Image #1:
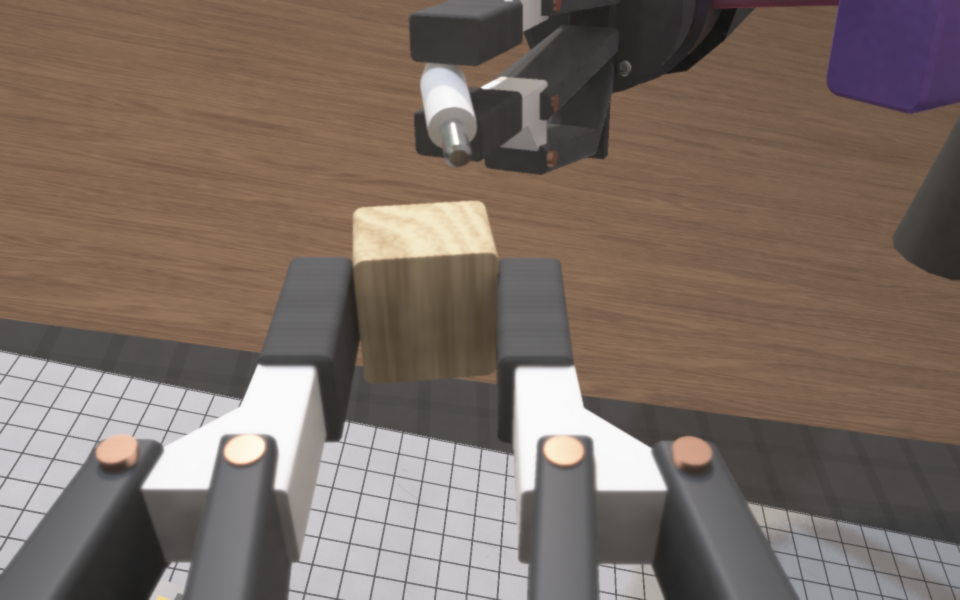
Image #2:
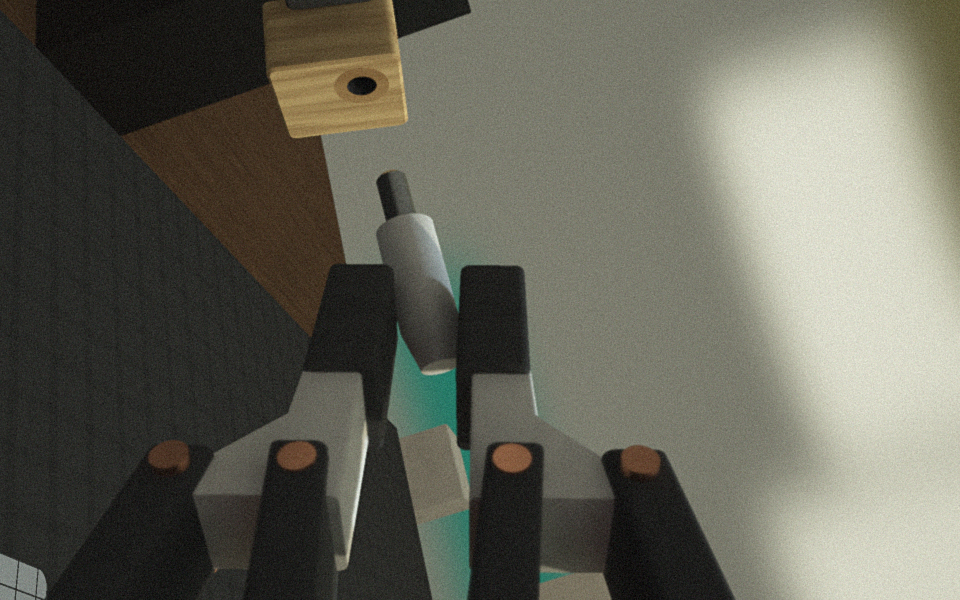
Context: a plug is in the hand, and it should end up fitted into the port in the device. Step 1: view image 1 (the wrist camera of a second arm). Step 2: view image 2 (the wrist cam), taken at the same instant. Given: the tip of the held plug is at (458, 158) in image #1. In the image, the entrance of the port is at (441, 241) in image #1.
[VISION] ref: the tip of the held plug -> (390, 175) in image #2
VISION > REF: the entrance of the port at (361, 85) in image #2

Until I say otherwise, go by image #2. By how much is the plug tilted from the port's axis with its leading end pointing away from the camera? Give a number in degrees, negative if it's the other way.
-1

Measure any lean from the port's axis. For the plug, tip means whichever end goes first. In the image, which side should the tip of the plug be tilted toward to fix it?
Right

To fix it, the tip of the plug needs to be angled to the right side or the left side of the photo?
It needs to be angled to the right side.

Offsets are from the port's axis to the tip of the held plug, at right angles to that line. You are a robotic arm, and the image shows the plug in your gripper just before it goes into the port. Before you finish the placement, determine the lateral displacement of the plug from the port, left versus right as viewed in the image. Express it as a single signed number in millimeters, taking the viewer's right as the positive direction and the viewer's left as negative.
+3.1 mm

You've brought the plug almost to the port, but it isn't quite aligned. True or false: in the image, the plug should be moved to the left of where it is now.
True

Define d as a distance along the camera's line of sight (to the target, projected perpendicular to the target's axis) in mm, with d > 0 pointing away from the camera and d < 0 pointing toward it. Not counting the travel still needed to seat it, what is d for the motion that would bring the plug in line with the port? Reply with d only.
5.7

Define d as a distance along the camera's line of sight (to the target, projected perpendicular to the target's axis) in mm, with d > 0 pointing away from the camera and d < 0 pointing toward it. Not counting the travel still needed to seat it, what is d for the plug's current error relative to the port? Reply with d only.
-5.7
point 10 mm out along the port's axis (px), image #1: (436, 212)
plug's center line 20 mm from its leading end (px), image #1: (447, 106)
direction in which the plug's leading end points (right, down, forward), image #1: [0.13, 0.67, -0.73]
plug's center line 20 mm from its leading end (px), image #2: (416, 274)
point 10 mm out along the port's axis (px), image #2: (367, 128)
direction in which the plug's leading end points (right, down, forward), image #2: [-0.26, -0.89, 0.38]
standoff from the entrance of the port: 24.7 mm
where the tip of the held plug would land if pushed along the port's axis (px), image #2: (375, 65)
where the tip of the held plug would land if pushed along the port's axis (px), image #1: (473, 223)

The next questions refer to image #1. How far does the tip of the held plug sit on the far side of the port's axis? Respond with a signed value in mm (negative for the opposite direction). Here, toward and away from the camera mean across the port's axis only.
-2.5
